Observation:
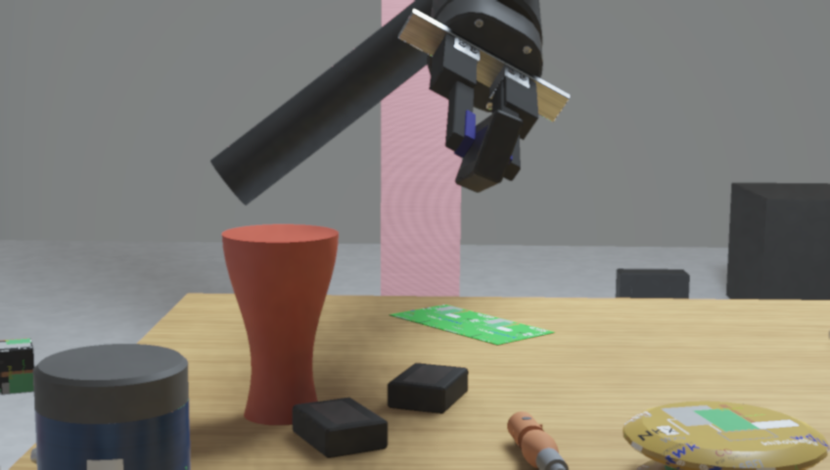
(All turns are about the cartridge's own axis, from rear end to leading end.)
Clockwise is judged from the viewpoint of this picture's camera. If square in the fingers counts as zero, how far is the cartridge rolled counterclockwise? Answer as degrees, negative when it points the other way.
+5

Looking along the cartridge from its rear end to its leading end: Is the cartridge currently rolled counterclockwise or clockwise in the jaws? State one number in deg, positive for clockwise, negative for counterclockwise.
+5
